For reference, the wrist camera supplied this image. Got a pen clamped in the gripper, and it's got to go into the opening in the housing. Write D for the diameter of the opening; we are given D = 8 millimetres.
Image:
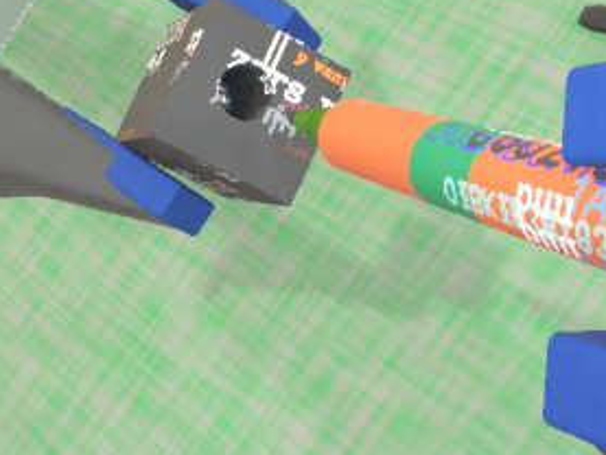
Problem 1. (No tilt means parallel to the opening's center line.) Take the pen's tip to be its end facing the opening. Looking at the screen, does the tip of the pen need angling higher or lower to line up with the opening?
Lower
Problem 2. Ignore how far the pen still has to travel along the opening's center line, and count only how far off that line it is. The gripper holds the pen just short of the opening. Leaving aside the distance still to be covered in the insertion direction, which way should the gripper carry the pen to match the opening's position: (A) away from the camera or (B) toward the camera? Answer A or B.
A
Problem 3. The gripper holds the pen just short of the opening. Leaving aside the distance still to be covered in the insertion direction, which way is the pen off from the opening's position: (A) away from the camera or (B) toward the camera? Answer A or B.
B
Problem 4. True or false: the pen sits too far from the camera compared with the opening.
False
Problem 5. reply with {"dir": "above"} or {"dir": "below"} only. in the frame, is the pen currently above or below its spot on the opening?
{"dir": "below"}
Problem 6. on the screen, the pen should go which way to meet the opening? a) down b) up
b
